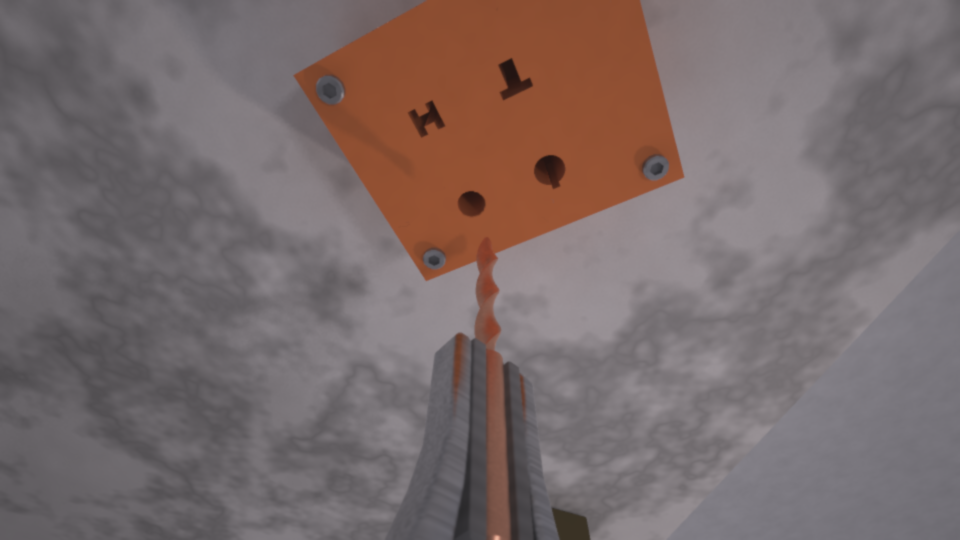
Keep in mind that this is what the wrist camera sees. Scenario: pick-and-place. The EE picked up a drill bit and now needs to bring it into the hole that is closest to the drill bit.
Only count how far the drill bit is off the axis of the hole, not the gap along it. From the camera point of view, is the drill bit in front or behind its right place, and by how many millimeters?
Behind, 5 mm

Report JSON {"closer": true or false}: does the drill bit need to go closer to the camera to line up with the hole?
{"closer": true}

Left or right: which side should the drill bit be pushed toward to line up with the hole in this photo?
left

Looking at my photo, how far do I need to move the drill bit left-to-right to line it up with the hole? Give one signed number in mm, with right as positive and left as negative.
-4 mm
